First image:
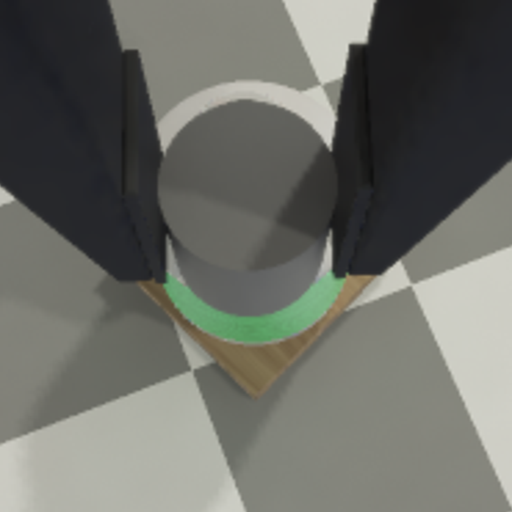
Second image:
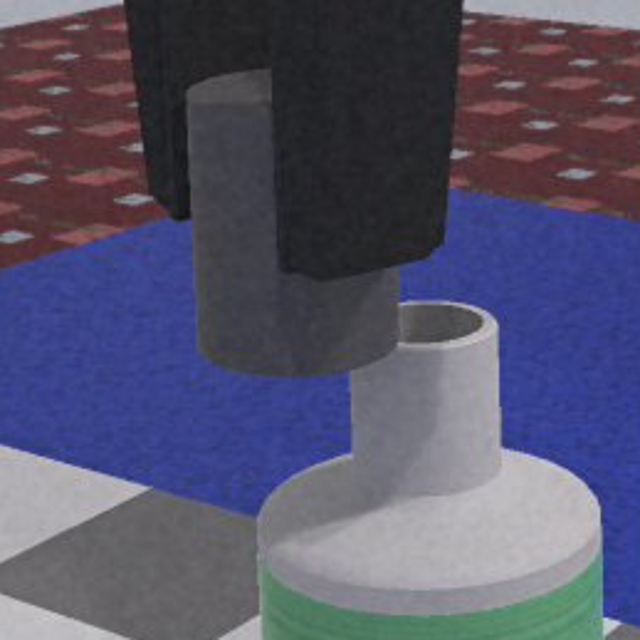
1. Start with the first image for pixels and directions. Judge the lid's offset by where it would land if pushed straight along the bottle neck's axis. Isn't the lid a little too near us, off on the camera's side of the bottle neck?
Yes
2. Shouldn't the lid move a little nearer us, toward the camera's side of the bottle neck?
No
